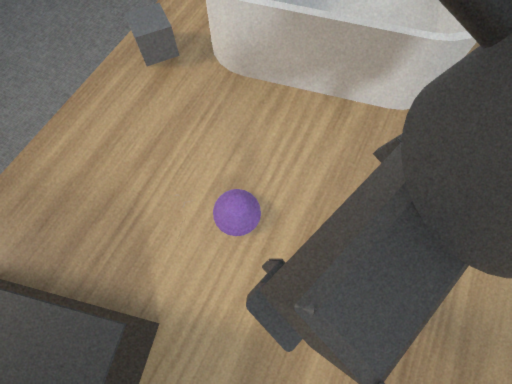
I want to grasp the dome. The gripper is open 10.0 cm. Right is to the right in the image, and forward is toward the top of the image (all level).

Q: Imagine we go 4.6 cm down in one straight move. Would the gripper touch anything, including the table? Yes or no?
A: No
